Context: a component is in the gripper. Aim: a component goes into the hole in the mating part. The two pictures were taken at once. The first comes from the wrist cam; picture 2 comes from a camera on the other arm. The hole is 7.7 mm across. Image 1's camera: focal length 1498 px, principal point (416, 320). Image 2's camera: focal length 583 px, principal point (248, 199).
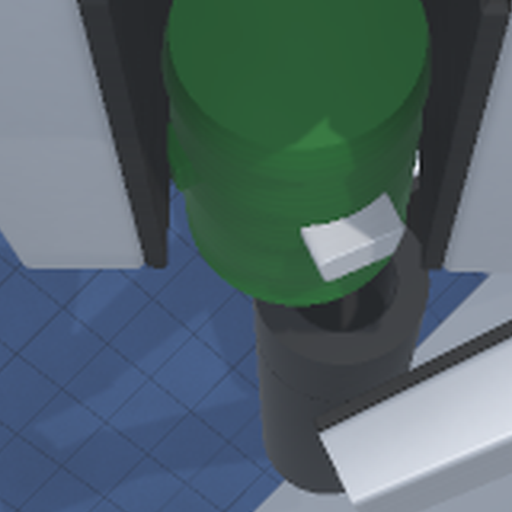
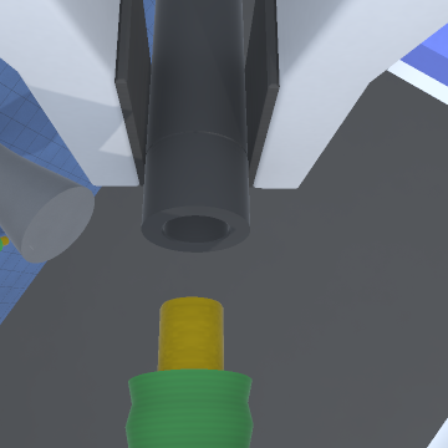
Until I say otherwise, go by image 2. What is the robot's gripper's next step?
Move the component 3.4 mm closer to the camera. Then push it straight in.
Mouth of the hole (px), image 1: (341, 279)
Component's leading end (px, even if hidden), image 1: (296, 252)
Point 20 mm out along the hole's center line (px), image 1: (351, 162)
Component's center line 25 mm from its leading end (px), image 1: (298, 71)
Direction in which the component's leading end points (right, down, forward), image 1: [-0.08, 0.32, 0.94]
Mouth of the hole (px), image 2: (196, 231)
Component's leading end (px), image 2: (191, 306)
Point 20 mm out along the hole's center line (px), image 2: (193, 410)
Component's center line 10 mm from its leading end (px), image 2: (190, 396)
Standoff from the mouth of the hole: 8.1 mm
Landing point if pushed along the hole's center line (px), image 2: (192, 242)
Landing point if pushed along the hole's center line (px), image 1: (296, 293)
